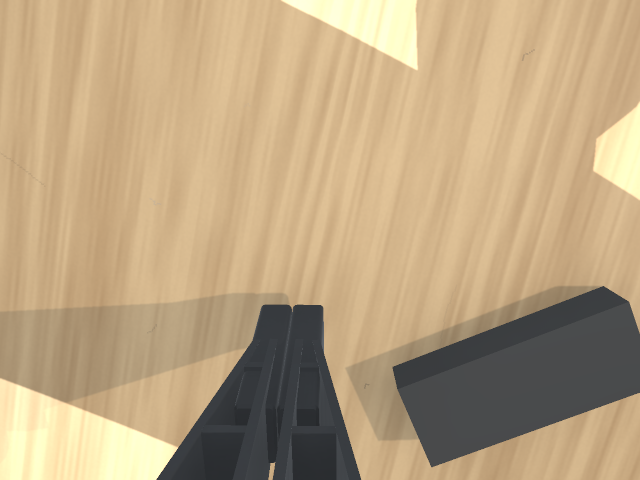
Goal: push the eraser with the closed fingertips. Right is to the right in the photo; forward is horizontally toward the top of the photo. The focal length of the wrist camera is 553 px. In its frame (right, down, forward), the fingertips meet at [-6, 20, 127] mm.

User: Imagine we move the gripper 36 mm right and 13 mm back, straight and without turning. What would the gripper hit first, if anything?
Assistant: The eraser

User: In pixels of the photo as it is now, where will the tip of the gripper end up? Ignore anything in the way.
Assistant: [448, 381]

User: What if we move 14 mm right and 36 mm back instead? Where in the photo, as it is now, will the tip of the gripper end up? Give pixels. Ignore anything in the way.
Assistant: [350, 467]

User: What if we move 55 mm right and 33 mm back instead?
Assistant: [521, 461]

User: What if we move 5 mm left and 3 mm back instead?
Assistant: [271, 338]
